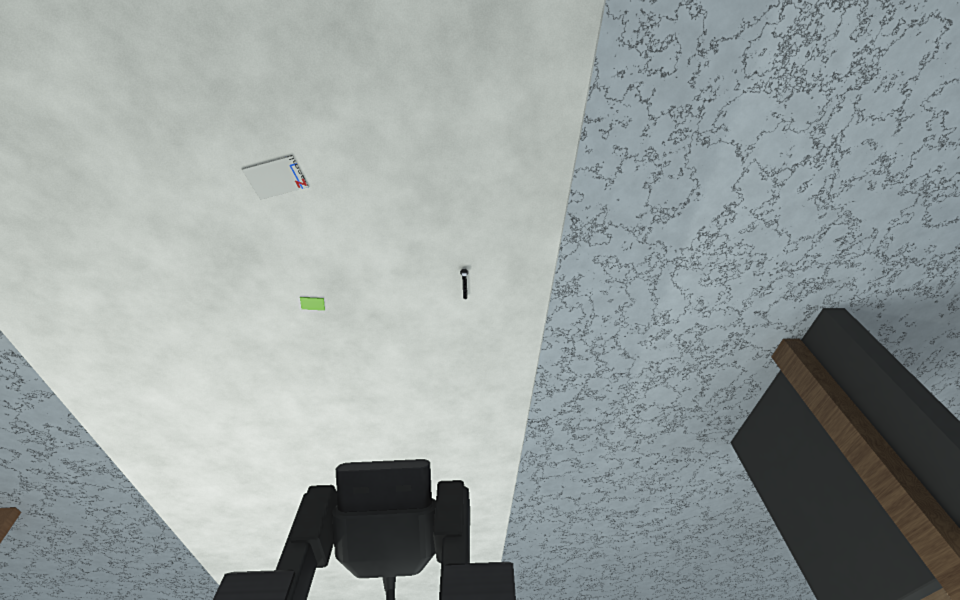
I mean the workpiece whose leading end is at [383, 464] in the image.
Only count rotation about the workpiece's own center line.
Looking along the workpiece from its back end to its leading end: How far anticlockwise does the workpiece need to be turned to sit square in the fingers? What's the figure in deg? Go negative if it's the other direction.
2
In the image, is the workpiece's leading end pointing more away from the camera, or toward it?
Toward
